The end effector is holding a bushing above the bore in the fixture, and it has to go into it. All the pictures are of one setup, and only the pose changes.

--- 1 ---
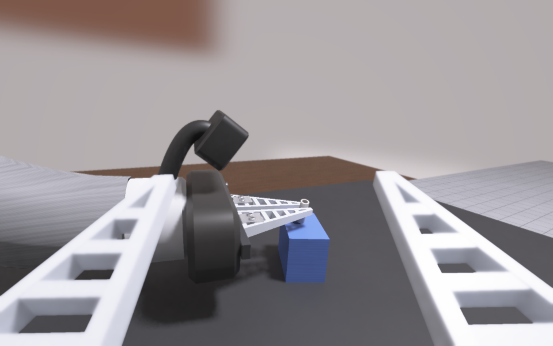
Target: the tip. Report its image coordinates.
(300, 220)

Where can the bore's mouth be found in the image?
(297, 222)

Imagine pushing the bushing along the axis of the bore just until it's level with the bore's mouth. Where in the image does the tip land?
(300, 222)

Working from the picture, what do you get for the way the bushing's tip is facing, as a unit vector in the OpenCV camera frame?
[-0.15, 0.87, 0.48]

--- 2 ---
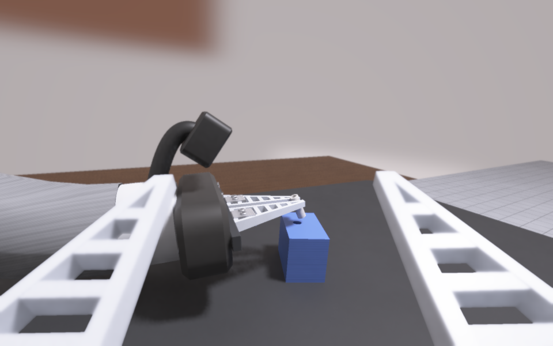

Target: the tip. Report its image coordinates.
(301, 216)

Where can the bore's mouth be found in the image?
(297, 222)

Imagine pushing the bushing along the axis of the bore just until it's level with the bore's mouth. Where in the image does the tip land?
(301, 222)

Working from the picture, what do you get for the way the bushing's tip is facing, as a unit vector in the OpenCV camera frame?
[0.36, 0.88, 0.31]

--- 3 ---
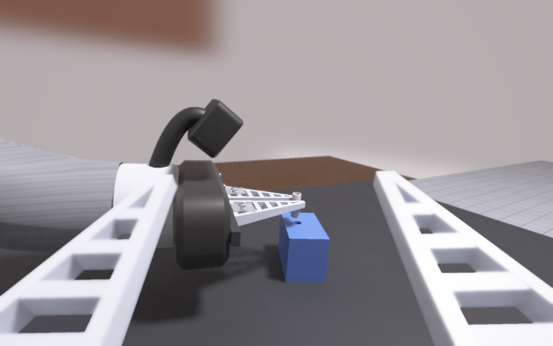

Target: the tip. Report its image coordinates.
(295, 216)

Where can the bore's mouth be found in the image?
(297, 222)

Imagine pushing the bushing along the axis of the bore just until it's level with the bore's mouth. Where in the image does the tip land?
(294, 223)

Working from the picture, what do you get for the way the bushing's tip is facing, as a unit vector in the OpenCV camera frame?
[-0.07, 0.97, 0.23]
